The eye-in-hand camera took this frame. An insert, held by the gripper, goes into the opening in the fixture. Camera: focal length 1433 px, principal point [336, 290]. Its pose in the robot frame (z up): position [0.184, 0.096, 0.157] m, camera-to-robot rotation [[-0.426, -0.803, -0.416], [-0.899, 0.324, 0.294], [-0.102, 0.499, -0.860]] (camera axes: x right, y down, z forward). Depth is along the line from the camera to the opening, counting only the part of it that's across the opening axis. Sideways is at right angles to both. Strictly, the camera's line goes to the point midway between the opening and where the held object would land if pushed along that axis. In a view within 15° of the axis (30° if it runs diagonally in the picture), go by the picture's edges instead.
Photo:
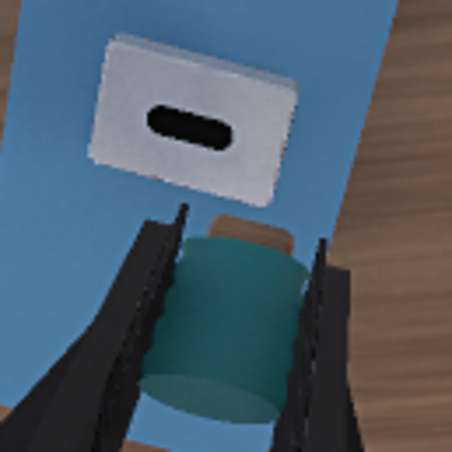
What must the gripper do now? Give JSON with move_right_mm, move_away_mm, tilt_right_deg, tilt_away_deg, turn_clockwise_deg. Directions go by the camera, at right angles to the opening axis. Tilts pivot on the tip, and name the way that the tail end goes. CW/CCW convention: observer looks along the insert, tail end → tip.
{"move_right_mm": -10.5, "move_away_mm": -2.9, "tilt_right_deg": -2, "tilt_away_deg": 2, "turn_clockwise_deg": 0}
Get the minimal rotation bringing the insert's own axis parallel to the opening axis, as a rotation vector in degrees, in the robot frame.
[-3, 0, 0]
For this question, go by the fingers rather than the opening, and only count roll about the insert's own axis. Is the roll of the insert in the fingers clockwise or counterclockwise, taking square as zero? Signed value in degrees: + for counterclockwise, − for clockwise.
0.0
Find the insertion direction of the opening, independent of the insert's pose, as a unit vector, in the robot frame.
[0.00, 0.00, -1.00]
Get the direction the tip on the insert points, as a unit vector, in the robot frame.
[-0.01, 0.05, -1.00]
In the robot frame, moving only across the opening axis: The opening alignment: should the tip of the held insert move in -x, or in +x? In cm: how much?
+x, 0.97 cm
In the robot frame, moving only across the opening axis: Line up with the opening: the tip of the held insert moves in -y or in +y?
+y
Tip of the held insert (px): [252, 232]
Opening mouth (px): [190, 127]
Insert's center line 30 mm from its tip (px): [214, 383]
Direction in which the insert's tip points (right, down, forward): [0.06, -0.48, 0.88]
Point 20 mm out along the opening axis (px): [152, 208]
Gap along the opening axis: 1.19 cm
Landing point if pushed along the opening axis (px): [268, 184]
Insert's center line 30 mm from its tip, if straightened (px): [201, 389]
